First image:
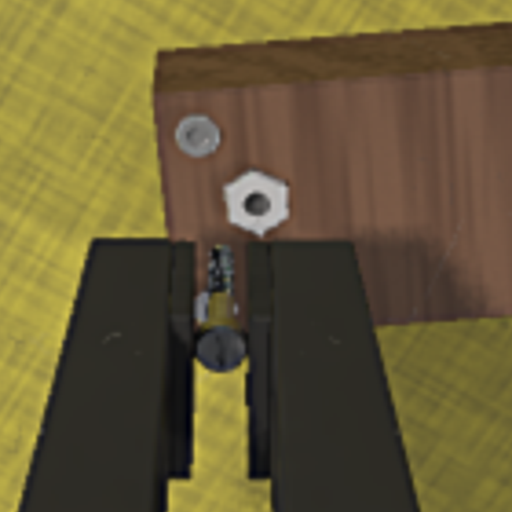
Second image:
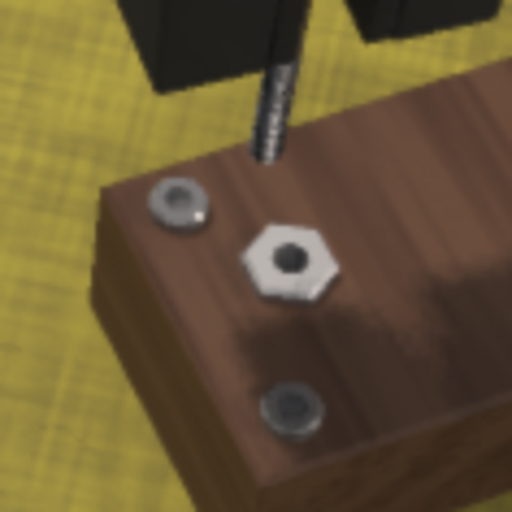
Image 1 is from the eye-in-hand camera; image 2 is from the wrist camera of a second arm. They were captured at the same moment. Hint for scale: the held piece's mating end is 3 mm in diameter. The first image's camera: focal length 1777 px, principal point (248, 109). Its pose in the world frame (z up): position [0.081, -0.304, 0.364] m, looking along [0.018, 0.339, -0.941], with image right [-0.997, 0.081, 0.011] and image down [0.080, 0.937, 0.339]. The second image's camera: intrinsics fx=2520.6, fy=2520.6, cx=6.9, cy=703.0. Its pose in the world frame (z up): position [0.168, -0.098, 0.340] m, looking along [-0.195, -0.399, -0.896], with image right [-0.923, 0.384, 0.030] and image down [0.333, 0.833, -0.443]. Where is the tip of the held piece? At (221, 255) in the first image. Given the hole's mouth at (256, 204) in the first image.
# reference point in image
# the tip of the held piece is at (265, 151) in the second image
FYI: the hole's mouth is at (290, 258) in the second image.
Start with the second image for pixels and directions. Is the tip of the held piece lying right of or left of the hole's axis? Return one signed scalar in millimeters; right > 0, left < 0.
-4.1

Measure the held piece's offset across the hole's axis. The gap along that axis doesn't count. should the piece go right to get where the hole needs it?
yes

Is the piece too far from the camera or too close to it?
Too close to the camera, by 1.9 mm.

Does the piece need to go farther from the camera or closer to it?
Farther from the camera, by 1.9 mm.
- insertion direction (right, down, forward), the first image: [-0.01, -0.34, 0.94]
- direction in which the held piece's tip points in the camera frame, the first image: [-0.01, -0.34, 0.94]
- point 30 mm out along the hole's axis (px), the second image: (338, 36)
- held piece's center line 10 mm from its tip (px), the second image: (280, 73)
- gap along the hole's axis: 16.6 mm
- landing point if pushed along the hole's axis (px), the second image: (243, 267)
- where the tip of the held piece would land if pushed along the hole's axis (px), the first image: (222, 202)
